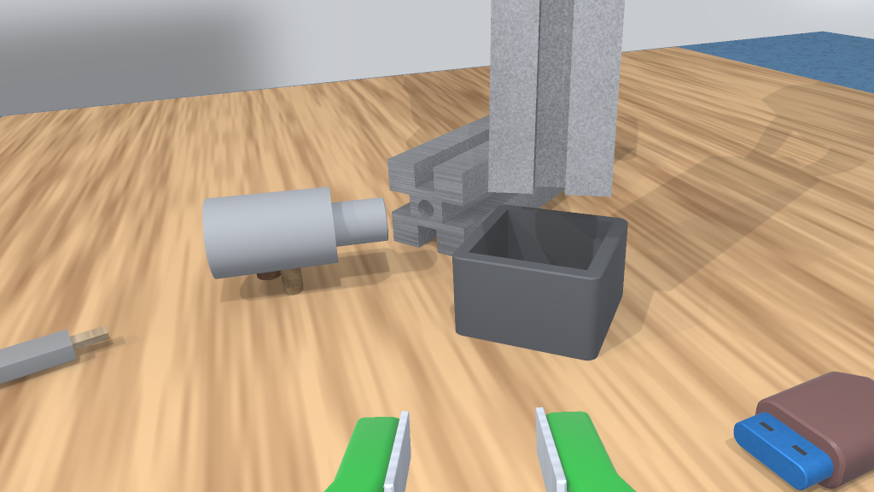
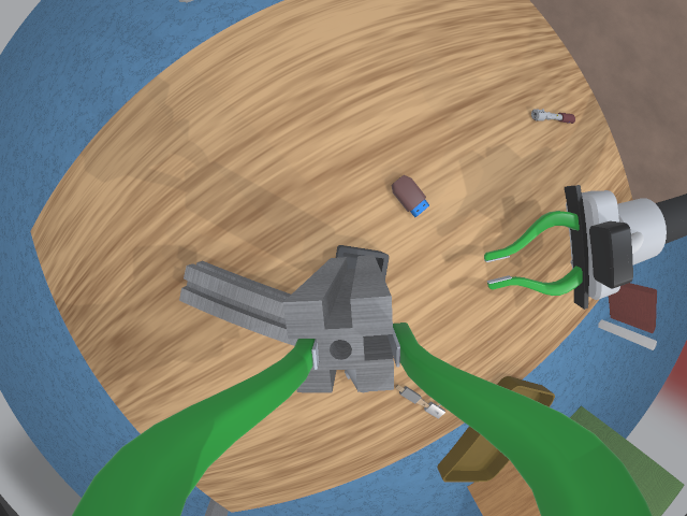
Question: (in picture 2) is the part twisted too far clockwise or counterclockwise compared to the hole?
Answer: counterclockwise

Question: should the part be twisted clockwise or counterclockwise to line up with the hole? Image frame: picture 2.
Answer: clockwise

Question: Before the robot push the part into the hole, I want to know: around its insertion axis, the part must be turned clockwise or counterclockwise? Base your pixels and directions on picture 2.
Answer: Clockwise

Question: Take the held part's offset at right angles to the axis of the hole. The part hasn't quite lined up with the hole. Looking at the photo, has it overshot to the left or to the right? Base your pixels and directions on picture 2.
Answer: It has overshot to the left.

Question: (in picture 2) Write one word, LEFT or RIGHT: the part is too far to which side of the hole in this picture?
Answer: LEFT

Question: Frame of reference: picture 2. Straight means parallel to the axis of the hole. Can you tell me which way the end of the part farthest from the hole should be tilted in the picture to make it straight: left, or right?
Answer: Right

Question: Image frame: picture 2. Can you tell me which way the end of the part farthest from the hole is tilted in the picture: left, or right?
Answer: Left

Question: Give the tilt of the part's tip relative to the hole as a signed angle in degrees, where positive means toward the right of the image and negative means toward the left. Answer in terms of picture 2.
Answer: +8°

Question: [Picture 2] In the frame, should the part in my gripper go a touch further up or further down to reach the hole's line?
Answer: down

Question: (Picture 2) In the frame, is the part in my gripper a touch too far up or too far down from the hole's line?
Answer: up

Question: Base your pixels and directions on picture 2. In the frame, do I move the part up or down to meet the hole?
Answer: down

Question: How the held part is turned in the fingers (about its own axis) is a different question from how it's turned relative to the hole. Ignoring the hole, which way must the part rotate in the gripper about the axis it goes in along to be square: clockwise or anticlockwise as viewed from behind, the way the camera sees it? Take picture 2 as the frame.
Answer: clockwise
